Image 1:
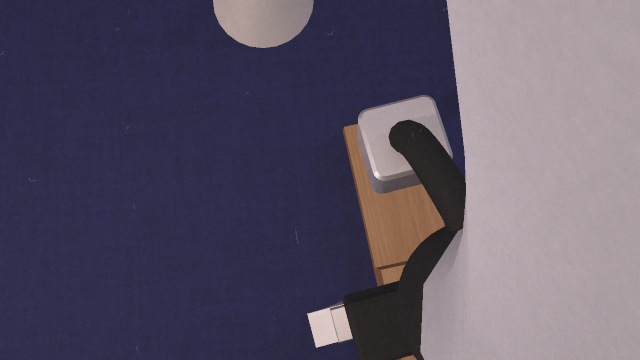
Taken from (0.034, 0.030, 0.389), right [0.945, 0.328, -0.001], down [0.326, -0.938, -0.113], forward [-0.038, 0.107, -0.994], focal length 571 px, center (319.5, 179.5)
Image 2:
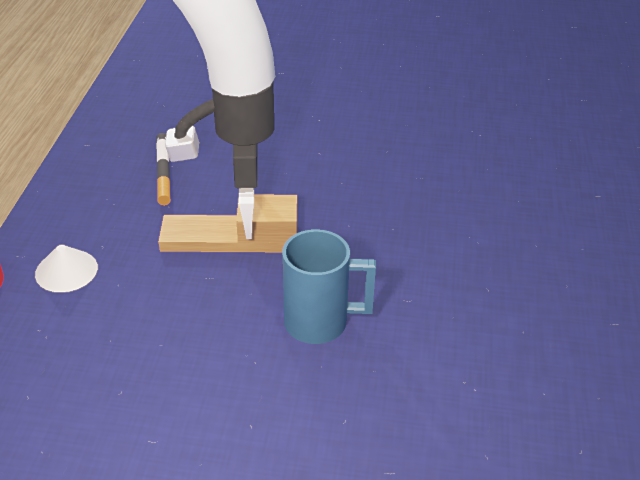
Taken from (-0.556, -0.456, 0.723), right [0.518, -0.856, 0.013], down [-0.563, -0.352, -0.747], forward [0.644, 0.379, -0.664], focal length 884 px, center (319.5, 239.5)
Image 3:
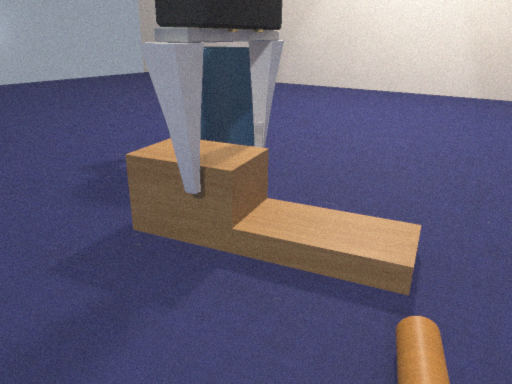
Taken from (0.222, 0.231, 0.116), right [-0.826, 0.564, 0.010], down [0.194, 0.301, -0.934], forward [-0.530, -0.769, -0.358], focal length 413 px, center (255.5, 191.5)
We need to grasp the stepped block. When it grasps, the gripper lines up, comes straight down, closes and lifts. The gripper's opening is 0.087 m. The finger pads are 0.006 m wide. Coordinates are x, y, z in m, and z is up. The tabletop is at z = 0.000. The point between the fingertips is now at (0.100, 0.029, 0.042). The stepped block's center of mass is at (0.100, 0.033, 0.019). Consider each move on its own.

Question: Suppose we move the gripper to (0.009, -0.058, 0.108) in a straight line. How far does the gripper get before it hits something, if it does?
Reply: All the way

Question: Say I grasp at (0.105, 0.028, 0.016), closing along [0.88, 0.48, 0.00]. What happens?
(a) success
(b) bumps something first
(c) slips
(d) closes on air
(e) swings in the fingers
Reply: a

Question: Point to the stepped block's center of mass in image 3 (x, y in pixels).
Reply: (235, 203)

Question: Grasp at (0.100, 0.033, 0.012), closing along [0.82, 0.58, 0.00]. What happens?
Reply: It's held firmly, and lifts cleanly.

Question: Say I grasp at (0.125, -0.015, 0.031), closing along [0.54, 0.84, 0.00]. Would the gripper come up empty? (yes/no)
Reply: yes

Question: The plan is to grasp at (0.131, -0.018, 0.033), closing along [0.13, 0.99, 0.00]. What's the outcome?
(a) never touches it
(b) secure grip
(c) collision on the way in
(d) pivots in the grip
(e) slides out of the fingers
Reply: e

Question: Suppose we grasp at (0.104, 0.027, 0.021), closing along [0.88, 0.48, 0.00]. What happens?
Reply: It's held firmly, and lifts cleanly.

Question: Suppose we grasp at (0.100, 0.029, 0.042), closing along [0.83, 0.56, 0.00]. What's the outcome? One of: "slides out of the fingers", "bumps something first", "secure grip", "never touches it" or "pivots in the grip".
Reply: secure grip

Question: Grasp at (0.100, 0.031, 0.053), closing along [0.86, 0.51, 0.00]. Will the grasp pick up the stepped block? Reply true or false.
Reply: false

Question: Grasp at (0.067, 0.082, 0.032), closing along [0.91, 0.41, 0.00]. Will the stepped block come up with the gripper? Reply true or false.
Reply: false

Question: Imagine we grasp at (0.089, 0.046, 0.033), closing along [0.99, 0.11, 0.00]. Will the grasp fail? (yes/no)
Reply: yes

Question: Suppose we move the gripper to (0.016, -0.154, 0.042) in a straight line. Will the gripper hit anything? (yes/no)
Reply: yes

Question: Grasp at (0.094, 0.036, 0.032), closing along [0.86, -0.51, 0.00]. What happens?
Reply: A finger hits the stepped block on the way in.
